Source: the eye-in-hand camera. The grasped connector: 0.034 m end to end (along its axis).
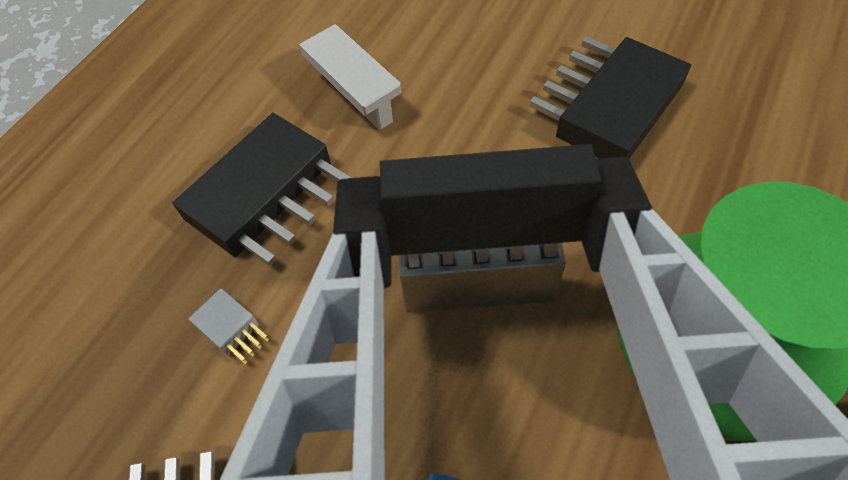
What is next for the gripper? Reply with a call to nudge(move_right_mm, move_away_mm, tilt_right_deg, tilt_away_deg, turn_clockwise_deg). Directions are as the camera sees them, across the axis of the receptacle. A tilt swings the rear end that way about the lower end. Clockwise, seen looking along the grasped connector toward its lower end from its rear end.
nudge(-0.1, 0.4, 0, 0, 0)
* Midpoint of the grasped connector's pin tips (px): (481, 257)
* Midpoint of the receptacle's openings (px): (481, 256)
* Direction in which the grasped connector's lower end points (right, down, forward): [0.05, 0.51, 0.86]
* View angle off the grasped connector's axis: 29.0°
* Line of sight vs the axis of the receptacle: 29.1°

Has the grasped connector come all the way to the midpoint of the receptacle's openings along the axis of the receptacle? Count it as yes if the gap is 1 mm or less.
Yes
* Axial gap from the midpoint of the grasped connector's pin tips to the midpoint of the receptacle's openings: 0.1 mm
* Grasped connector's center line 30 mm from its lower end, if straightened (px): (487, 182)
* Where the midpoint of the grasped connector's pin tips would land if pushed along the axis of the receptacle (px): (481, 257)
